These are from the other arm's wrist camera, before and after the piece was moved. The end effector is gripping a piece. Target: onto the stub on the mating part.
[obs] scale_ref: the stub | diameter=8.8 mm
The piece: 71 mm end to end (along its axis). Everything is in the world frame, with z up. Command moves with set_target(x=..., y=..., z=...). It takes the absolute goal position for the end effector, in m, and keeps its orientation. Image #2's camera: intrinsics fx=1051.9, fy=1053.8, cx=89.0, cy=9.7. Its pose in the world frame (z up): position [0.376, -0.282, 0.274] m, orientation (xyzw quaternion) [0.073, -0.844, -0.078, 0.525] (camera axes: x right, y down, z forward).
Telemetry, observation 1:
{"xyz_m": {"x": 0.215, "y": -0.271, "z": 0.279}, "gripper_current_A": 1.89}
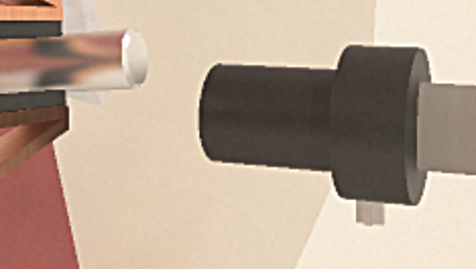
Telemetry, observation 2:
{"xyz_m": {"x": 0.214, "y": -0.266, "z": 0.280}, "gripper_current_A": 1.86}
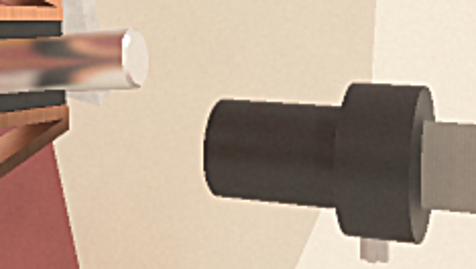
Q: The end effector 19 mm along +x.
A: set_target(x=0.233, y=-0.266, z=0.280)

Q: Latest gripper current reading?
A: 1.86 A

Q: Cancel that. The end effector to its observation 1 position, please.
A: set_target(x=0.215, y=-0.271, z=0.279)
